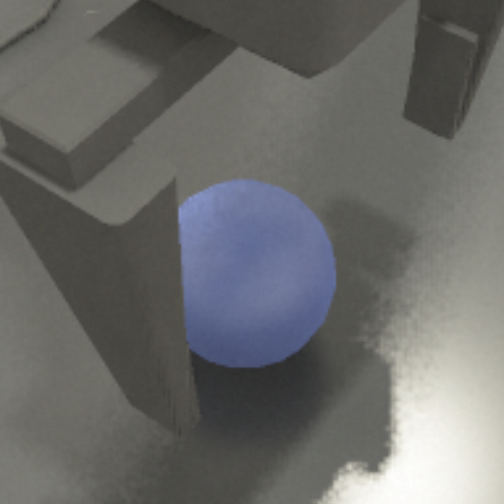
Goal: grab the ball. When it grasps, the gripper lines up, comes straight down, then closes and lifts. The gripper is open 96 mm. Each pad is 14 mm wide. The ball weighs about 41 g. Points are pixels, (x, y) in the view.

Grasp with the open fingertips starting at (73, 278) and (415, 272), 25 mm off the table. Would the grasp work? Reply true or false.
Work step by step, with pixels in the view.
Way in: clear.
The fingers overlap it by 26 mm from their tips.
Width at the pads: 50 mm
Once gripped, the pads press on it head-on.
Weight: about 41 g
Center of mass: (244, 276), 1 mm horizontally from the middle of where it's gripped
The pads can hold that.
Answer: true
